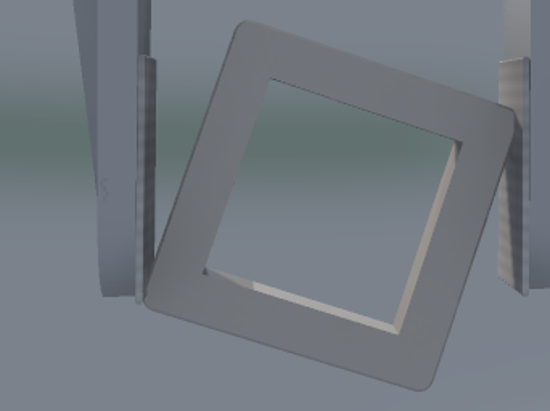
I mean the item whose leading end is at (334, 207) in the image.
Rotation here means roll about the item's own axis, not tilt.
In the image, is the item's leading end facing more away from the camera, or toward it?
Toward
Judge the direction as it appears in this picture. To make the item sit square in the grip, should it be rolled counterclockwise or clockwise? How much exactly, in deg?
Counterclockwise, 18.4°
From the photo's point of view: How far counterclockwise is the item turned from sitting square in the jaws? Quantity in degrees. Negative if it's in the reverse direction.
-18.4
